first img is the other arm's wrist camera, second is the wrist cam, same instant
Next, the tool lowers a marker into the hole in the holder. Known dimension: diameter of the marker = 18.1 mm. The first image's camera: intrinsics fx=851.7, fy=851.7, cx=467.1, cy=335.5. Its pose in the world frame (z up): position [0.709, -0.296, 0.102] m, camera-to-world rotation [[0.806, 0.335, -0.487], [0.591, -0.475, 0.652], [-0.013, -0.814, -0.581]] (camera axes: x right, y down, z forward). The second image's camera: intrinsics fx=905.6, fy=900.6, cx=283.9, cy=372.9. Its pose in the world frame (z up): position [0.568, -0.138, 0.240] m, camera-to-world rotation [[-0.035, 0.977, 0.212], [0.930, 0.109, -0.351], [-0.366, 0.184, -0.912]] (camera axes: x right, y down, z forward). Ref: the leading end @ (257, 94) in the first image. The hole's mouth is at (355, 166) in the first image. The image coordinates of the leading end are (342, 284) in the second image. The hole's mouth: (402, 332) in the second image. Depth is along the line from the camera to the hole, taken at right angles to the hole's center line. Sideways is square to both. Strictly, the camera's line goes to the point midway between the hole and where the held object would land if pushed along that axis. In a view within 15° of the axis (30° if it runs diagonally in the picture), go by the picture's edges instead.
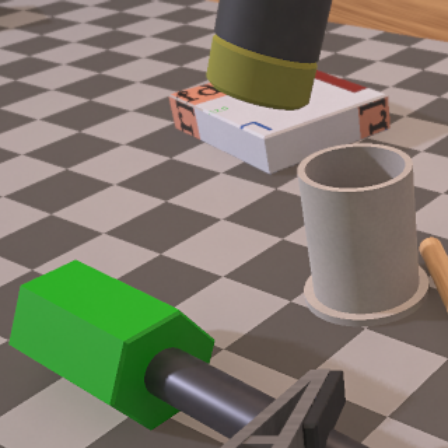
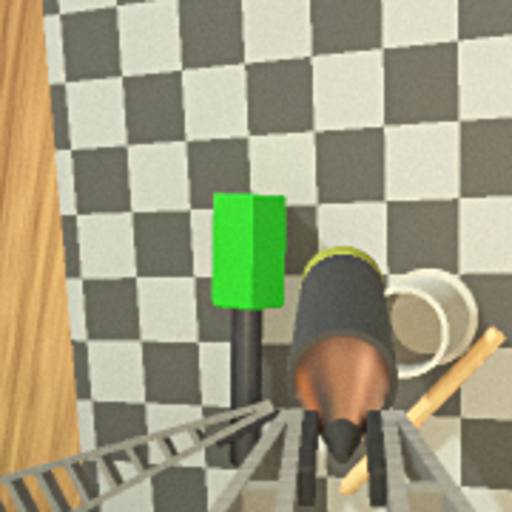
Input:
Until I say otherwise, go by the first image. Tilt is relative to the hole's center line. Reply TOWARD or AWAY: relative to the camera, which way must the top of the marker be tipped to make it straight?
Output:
TOWARD

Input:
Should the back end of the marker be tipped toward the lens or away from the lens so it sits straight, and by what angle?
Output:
Toward the lens, 6°

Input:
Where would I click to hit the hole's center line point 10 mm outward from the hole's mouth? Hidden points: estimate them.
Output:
(350, 115)

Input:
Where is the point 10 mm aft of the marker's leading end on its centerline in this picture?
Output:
(268, 37)

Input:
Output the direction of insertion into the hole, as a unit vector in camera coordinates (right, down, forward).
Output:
[0.01, 0.81, 0.58]

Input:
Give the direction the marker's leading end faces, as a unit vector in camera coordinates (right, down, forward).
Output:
[-0.30, 0.86, 0.42]

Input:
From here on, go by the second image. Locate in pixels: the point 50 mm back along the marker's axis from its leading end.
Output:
(342, 362)

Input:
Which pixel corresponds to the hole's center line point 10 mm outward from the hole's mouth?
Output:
(391, 338)

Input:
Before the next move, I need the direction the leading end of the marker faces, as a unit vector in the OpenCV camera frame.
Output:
[0.06, -0.36, 0.93]

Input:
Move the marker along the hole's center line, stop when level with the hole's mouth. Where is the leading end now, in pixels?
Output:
(361, 278)

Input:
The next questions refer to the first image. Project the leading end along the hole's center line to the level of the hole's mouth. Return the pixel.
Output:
(269, 170)
